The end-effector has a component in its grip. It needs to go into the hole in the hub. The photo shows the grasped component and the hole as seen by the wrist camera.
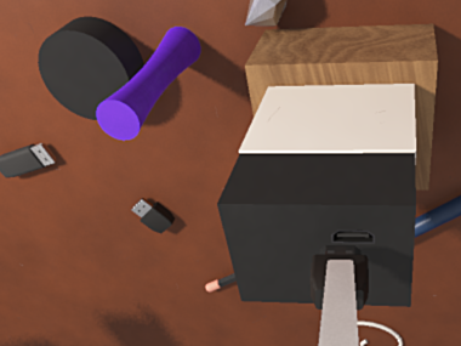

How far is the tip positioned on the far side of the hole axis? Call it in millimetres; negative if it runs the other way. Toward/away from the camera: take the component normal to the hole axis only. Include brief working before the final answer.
Tip at (340, 250), hole at (352, 236)
Gap along the axis ≈ 7.9 mm
Pushed straight in, it lands at (342, 236)
Its miss has a component of 0.6 px away from the camera
Scale that way ≈ 2.18 px/mm
Offset = 0.6 / 2.18 = 0.3 mm
Answer: 0.3
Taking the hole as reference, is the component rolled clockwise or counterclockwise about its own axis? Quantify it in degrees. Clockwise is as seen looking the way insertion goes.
3° clockwise
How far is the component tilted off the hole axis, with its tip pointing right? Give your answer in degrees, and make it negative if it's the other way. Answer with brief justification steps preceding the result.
Tip at (340, 250)
10 mm back along its center line: (339, 267)
If it were straight, that would be at (337, 270)
The difference has a component of 2.1 px right
At about 3.04 px/mm, that's 2.1 / 3.04 = 0.7 mm
Its back end leans asin(0.7 / 10) = 4° that way, so its tip points left
Answer: -4
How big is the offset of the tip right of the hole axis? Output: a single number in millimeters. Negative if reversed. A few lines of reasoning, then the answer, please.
Tip at (340, 250), hole at (352, 236)
Gap along the axis ≈ 7.9 mm
Pushed straight in, it lands at (342, 236)
Its miss has a component of 10.7 px left
Scale that way ≈ 2.82 px/mm
Offset = 10.7 / 2.82 = 3.8 mm
Answer: -3.8
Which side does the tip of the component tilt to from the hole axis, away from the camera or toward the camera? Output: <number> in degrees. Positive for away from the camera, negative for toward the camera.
7
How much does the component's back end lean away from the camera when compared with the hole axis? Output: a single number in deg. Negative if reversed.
-7
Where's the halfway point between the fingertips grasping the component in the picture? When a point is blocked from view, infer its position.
(340, 285)
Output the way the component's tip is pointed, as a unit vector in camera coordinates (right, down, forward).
[0.03, -0.58, 0.82]
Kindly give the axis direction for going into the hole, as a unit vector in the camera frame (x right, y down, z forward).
[0.11, -0.66, 0.74]
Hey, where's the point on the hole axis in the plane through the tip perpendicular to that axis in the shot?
(351, 251)
